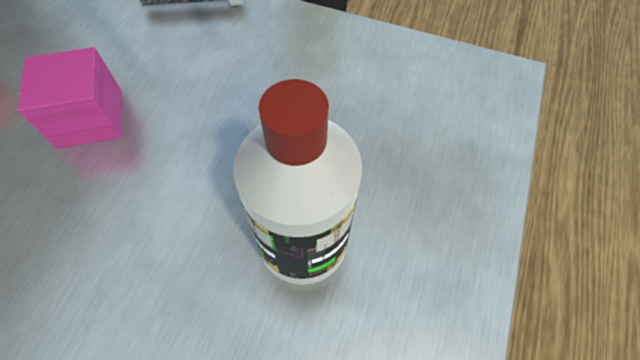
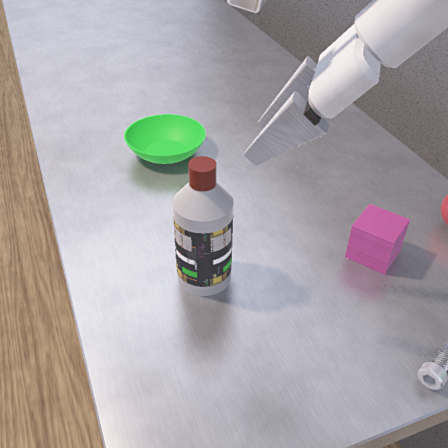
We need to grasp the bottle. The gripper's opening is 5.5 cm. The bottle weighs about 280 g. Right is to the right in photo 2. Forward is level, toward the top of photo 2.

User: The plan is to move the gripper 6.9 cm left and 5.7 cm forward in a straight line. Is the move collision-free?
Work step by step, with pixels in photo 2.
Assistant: Path of the gripper's tip: [256, 143] to [185, 112]
Height above the table: 18.9 cm to 18.9 cm
Nothing is in the way.
Answer: Yes
